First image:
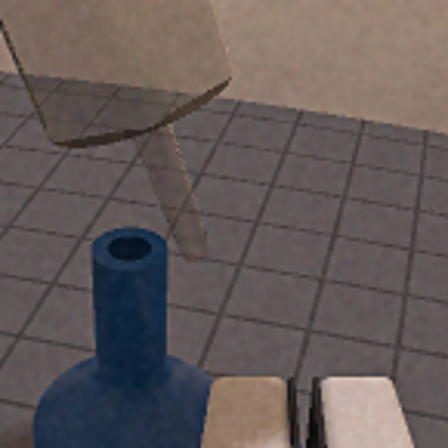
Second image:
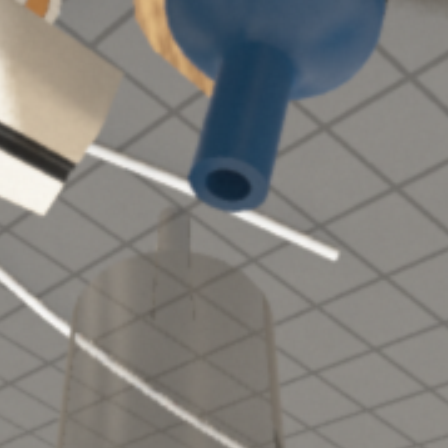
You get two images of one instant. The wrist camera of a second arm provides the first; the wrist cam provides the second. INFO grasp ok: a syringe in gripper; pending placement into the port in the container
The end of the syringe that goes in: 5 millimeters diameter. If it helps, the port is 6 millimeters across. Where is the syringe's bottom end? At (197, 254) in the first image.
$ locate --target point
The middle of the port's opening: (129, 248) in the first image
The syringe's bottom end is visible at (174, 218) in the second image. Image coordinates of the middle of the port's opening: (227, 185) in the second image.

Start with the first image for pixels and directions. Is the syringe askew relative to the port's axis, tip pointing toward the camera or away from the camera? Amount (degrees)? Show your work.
If it were straight, the syringe would be seen about 56° from end-on
It's seen about 61° from end-on
Its rear end leans 61 - 56 = 5° away from the camera, so its tip points toward the camera
Answer: toward, 5°
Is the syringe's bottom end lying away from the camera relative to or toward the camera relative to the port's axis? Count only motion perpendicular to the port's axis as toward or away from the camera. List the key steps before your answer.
The first image: tip at (197, 254), port at (129, 248)
The second image: tip at (174, 218), port at (227, 185)
Let g be the gap along the axis, d the offset away from the first image's camera, and s the offset to the right in the first image
s ≈ 8.9 mm
In the first image it looks -0.9 mm out along the axis: 0.83 g + 0.56 d - 0.02 s = -0.9
In the second image it looks -5.7 mm across the axis (right is positive): 0.95 d - 0.3 s = -5.7
Solving: g = 1.3 mm, d = -3.2 mm
Answer: toward
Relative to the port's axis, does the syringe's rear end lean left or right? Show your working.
Tip at (197, 254)
30 mm back along its center line: (117, 43)
If it were straight, that would be at (205, 36)
The difference has a component of 88.4 px left
At about 8.78 px/mm, that's 88.4 / 8.78 = 10.1 mm
Its rear end leans asin(10.1 / 30) = 20° that way, so its tip points right
Answer: left
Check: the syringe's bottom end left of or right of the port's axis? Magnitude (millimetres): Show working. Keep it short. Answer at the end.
Tip at (197, 254), port at (129, 248)
Gap along the axis ≈ 1.3 mm
Pushed straight in, it lands at (197, 262)
Its miss has a component of 68.0 px right
Scale that way ≈ 7.62 px/mm
Offset = 68.0 / 7.62 = 8.9 mm
Answer: right, 8.9 mm
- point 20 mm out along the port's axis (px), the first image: (128, 112)
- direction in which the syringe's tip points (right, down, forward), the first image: [0.30, 0.76, 0.57]
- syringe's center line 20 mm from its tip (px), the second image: (172, 317)
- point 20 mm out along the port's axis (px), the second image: (195, 314)
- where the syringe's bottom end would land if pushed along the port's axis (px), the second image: (176, 211)
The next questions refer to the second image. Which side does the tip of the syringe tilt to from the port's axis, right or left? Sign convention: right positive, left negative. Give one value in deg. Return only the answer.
-9
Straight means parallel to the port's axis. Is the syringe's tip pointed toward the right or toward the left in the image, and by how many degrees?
Toward the left, 9°
